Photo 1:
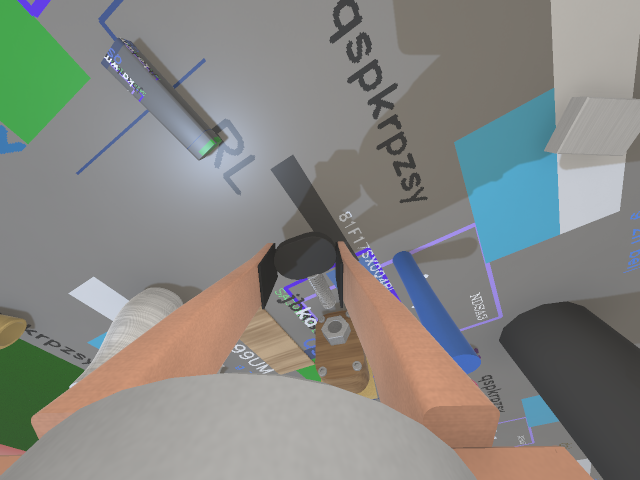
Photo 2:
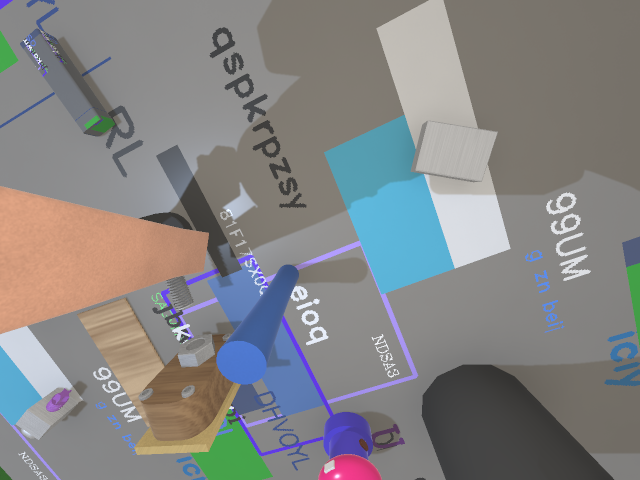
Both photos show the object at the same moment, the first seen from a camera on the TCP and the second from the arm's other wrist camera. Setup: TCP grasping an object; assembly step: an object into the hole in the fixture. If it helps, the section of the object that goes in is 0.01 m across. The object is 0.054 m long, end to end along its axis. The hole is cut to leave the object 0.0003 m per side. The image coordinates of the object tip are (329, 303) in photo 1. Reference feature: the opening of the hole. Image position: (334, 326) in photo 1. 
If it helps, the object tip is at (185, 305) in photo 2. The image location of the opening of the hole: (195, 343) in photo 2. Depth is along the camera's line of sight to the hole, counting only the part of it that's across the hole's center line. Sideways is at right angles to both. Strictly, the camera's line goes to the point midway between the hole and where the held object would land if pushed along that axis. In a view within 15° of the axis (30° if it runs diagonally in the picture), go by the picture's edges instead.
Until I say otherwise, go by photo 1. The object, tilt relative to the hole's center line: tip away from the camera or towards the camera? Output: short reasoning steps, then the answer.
If it were straight, the object would be seen about 44° from end-on
It's seen about 47° from end-on
Its rear end leans 47 - 44 = 3° away from the camera, so its tip points towards the camera
Answer: Towards

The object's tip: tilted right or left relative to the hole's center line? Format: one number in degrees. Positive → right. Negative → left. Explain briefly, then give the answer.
Tip at (329, 303)
50 mm back along its center line: (298, 245)
If it were straight, that would be at (307, 243)
The difference has a component of 8.8 px left
At about 1.76 px/mm, that's 8.8 / 1.76 = 5.0 mm
Its rear end leans asin(5.0 / 50) = 6° that way, so its tip points right
Answer: 6

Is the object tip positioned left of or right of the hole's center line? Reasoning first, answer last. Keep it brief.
Tip at (329, 303), hole at (334, 326)
Gap along the axis ≈ 27.4 mm
Pushed straight in, it lands at (338, 328)
Its miss has a component of 2.9 px right
Scale that way ≈ 1.34 px/mm
Offset = 2.9 / 1.34 = 2.2 mm
Answer: Right

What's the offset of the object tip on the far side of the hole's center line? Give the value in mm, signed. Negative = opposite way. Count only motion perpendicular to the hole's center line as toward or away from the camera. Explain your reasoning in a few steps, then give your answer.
Photo 1: tip at (329, 303), hole at (334, 326)
Photo 2: tip at (185, 305), hole at (195, 343)
Let g be the gap along the axis, d the offset away from photo 1's camera, and s the offset to the right in photo 1
s ≈ 2.2 mm
In photo 1 it looks 14.8 mm out along the axis: 0.63 g + 0.78 d - 0.01 s = 14.8
In photo 2 it looks 22.4 mm out along the axis: 0.88 g + 0.42 d - 0.21 s = 22.4
Solving: g = 27.5 mm, d = -3.2 mm
Answer: -3.2

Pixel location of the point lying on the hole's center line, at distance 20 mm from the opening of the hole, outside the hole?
(328, 308)

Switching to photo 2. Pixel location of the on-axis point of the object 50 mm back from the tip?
(152, 223)

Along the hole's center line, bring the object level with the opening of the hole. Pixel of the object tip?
(197, 346)
